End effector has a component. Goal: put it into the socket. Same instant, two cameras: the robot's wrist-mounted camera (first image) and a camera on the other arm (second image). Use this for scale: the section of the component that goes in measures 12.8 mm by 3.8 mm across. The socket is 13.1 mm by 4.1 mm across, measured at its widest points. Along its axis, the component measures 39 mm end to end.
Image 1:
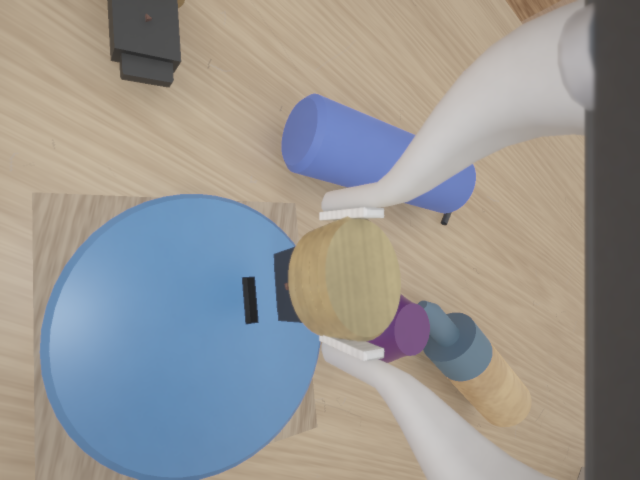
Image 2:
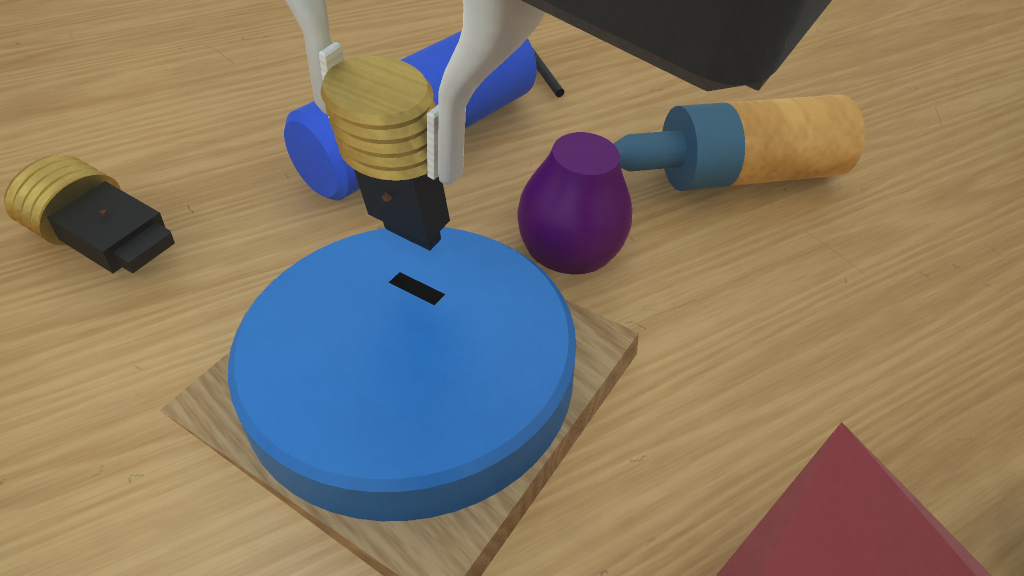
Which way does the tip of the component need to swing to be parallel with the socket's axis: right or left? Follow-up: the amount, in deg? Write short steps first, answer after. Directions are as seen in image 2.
Tip at (413, 234)
30 mm back along its center line: (385, 126)
If it were straight, that would be at (397, 115)
The difference has a component of 14.0 px left
At about 5.38 px/mm, that's 14.0 / 5.38 = 2.6 mm
Its rear end leans asin(2.6 / 30) = 5° that way, so its tip points right
Final answer: Left, 5°

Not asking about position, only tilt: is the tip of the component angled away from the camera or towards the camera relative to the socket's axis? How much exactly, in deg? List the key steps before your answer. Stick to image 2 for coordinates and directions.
If it were straight, the component would be seen about 49° from end-on
It's seen about 44° from end-on
Its rear end leans 49 - 44 = 5° towards the camera, so its tip points away from the camera
Final answer: Away, 5°

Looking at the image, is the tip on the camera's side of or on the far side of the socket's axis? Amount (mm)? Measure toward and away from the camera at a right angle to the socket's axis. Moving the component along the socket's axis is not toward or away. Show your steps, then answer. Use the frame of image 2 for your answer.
Image 2: tip at (413, 234), socket at (416, 288)
Image 1: tip at (281, 287), socket at (250, 300)
Let g be the gap along the axis, d the offset away from image 2's camera, and s the offset to the right in image 2
s ≈ 0.8 mm
In image 2 it looks 11.6 mm out along the axis: 0.71 g + 0.7 d = 11.6
In image 1 it looks -2.7 mm across the axis (down is positive): -0.71 d + 0.71 s = -2.7
Solving: g = 11.8 mm, d = 4.6 mm
Final answer: Far side, 4.6 mm

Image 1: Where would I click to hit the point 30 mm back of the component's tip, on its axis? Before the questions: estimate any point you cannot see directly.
(338, 279)

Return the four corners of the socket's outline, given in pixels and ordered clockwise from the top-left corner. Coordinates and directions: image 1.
(241, 277), (254, 276), (258, 322), (245, 324)

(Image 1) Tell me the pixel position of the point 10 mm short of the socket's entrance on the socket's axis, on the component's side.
(266, 298)

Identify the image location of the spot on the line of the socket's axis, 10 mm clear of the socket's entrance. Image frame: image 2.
(412, 255)

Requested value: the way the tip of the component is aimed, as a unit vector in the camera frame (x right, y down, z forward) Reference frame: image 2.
[0.07, 0.62, 0.78]

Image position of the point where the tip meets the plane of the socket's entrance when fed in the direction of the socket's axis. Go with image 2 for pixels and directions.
(418, 273)

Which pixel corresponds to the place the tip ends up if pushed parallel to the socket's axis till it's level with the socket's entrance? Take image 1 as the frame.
(261, 289)
